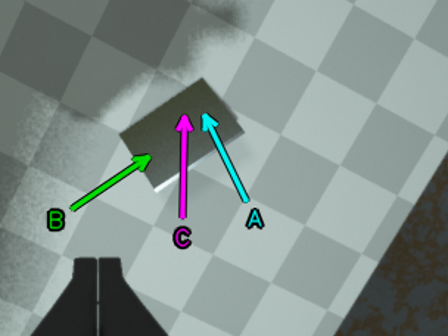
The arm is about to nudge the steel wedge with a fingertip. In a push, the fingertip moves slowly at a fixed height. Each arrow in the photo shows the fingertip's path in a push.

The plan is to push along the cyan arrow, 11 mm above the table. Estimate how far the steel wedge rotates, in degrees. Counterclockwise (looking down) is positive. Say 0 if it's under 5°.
42
